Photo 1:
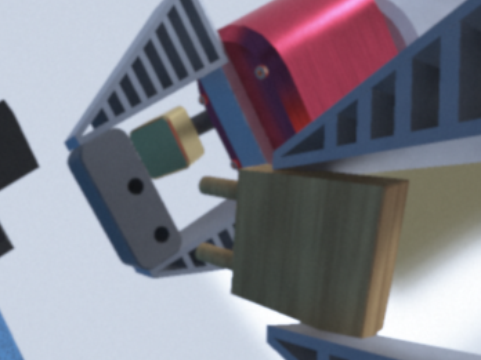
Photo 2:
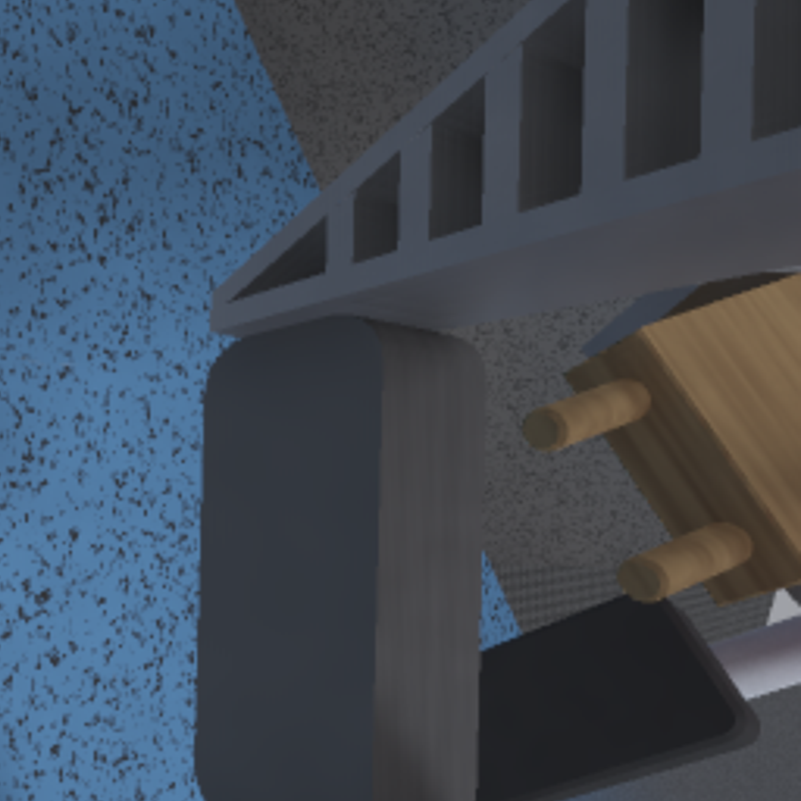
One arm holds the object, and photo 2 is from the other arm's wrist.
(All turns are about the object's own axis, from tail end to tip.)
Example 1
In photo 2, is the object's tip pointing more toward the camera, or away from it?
toward
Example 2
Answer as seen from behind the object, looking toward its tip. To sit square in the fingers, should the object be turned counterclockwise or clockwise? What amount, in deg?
clockwise, 14°
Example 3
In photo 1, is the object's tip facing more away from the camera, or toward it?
away
